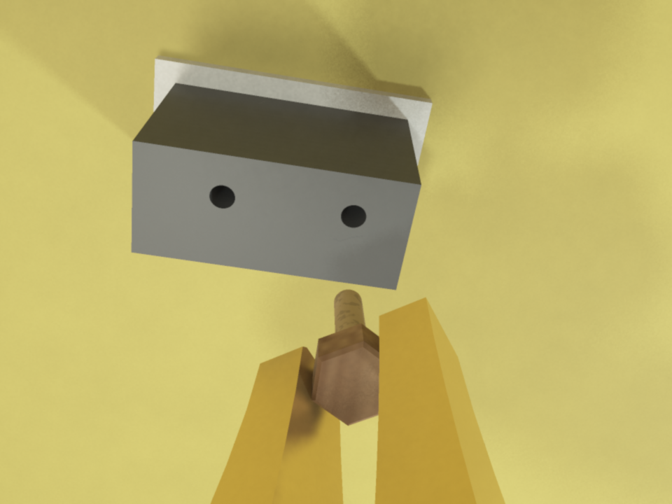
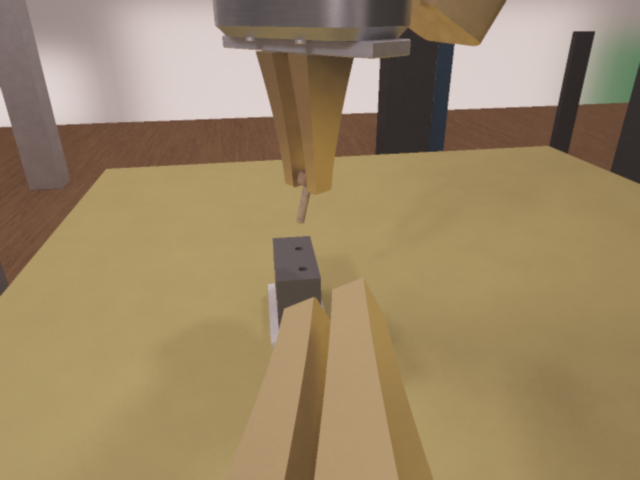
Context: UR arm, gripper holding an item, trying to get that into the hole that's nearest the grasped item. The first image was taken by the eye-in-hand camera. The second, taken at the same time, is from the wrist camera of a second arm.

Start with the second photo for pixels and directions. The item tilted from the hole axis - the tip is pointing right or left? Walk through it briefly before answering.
Tip at (299, 222)
10 mm back along its center line: (303, 205)
If it were straight, that would be at (299, 204)
The difference has a component of 4.2 px right
At about 1.91 px/mm, that's 4.2 / 1.91 = 2.2 mm
Its rear end leans asin(2.2 / 10) = 13° that way, so its tip points left
Final answer: left
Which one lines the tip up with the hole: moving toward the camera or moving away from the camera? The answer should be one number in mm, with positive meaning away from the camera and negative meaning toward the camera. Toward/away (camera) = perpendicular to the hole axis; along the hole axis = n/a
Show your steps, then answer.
The second photo: tip at (299, 222), hole at (302, 268)
The first photo: tip at (347, 301), hole at (353, 216)
Let g be the gap along the axis, d the offset away from the second photo's camera, and s the offset to the right in the second photo
s ≈ -1.0 mm
In the second photo it looks 24.8 mm out along the axis: 0.87 g + 0.49 d = 24.8
In the first photo it looks -1.0 mm across the axis (right is positive): -0.97 d + 0.25 s = -1.0
Solving: g = 28.1 mm, d = 0.8 mm
Final answer: -0.8
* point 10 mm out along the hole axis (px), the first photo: (353, 241)
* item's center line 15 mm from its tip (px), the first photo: (351, 341)
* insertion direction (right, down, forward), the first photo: [0.02, -0.50, 0.86]
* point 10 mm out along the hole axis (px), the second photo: (302, 253)
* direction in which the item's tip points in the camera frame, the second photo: [-0.21, 0.89, 0.40]
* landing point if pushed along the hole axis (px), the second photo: (301, 268)
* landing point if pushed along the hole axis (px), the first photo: (348, 220)
